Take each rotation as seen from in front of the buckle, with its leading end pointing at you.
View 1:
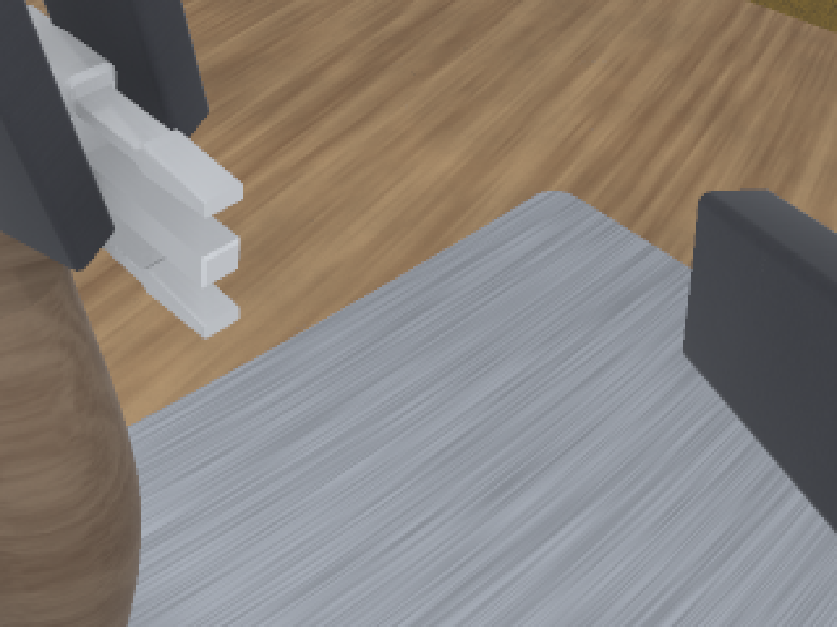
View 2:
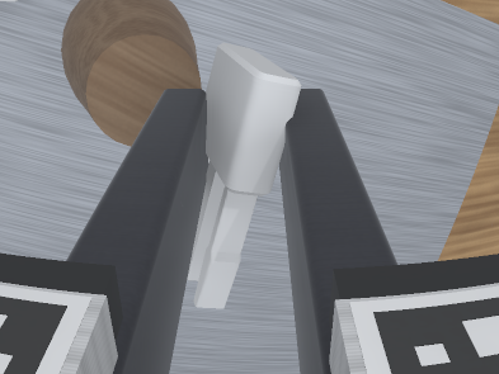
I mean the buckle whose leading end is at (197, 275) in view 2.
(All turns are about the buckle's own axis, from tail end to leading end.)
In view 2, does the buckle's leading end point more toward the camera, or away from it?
Away

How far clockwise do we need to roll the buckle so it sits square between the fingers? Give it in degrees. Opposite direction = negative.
-18.1
